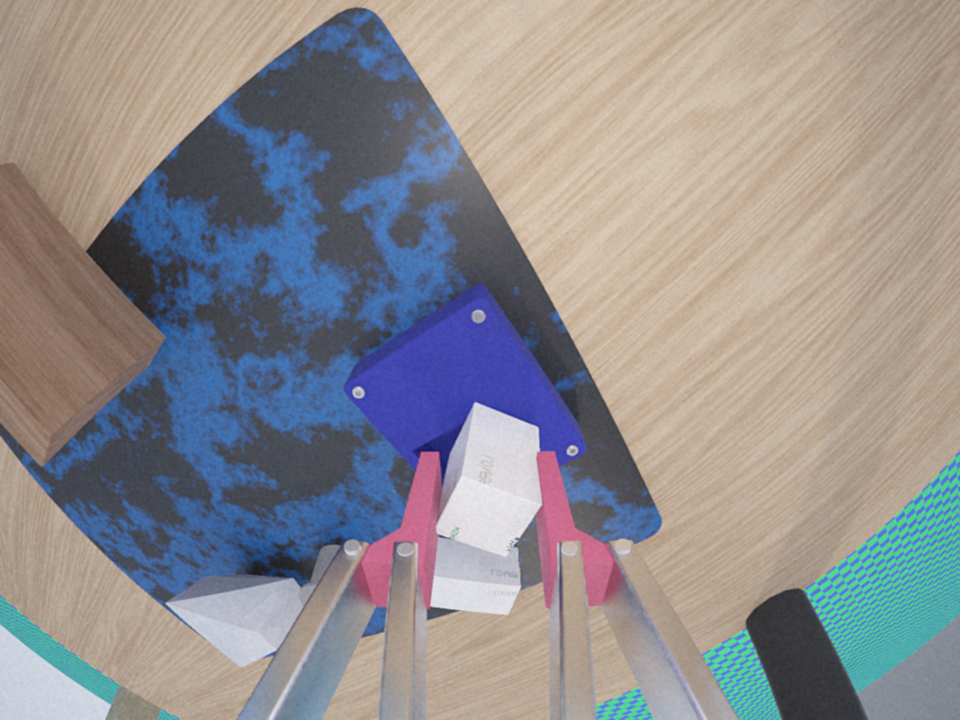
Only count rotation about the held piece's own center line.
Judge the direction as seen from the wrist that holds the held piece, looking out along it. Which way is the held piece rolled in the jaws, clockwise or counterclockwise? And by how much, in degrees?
clockwise, 23°
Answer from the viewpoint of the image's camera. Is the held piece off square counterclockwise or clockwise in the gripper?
clockwise
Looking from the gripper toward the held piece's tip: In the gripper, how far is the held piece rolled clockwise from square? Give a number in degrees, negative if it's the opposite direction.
23
